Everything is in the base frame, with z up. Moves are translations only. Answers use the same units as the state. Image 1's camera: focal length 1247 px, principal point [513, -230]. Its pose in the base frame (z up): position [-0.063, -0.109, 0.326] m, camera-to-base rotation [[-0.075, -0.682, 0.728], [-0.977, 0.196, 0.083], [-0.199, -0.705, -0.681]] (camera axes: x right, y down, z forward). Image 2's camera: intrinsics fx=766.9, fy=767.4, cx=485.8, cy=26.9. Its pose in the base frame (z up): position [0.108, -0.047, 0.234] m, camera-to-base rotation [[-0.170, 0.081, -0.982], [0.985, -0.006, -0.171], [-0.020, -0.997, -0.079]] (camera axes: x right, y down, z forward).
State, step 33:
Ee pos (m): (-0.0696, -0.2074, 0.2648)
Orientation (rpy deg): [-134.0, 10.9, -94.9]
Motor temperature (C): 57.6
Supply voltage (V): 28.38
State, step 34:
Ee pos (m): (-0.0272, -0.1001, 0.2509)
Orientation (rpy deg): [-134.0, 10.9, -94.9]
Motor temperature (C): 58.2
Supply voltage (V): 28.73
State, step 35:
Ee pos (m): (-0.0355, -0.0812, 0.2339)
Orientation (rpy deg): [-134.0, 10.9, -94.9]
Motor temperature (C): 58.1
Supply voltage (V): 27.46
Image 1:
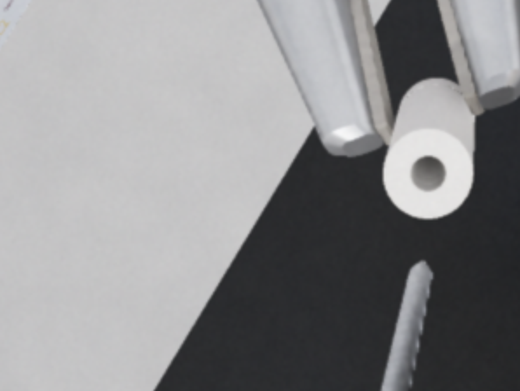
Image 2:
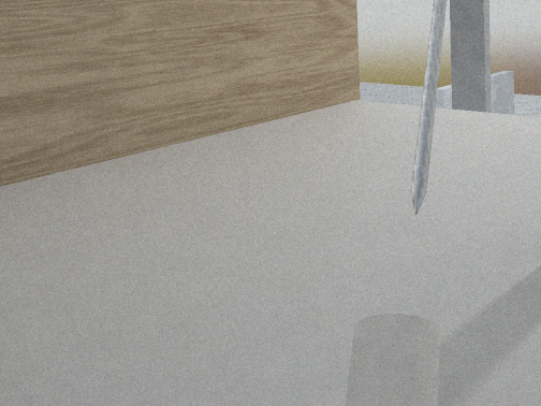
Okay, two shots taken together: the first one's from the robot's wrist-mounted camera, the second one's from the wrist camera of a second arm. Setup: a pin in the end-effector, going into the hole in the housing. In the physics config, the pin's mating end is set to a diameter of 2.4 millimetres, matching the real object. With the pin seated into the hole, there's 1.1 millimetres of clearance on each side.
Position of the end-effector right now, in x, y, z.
(-0.0355, -0.0812, 0.2339)

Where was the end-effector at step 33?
(-0.0696, -0.2074, 0.2648)

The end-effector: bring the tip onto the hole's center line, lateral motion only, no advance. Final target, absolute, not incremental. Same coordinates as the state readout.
(-0.0328, -0.0816, 0.2367)
